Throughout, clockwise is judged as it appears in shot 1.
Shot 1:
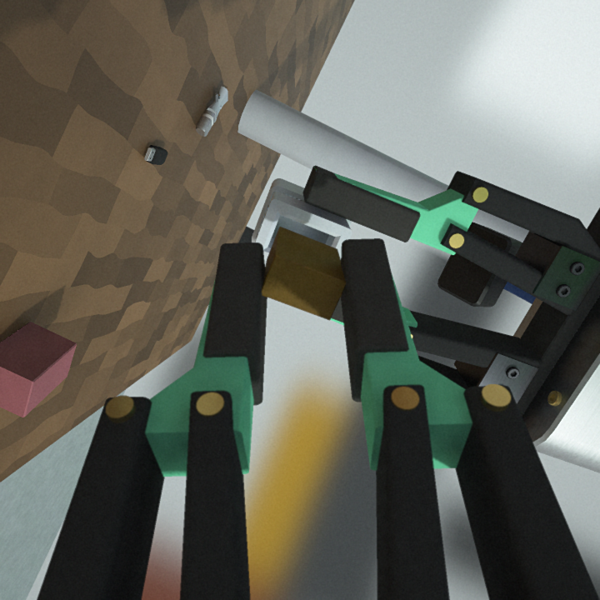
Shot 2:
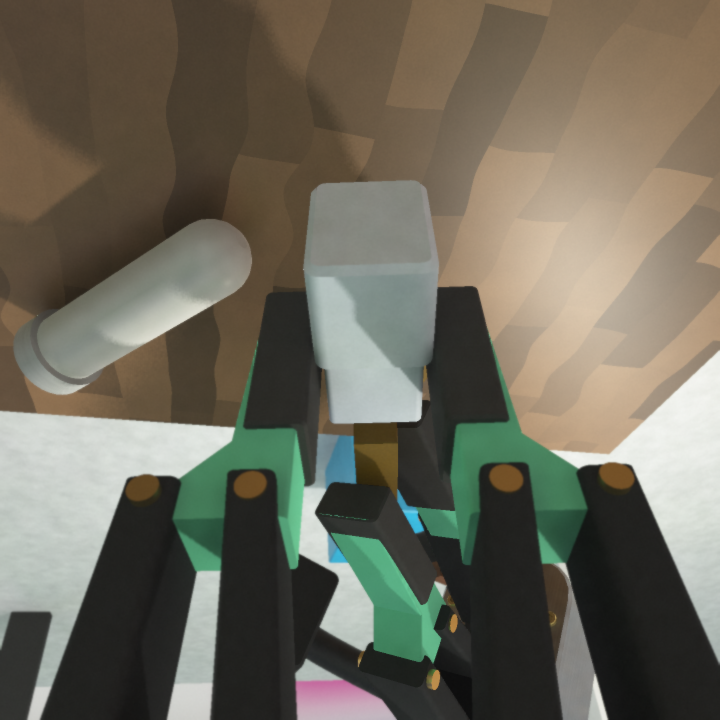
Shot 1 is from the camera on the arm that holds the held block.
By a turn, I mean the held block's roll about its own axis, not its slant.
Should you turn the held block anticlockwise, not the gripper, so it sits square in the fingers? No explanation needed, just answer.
Yes
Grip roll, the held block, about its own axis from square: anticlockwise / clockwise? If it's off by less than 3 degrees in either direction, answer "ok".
Clockwise
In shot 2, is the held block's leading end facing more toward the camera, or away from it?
Toward
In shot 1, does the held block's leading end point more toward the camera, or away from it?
Away
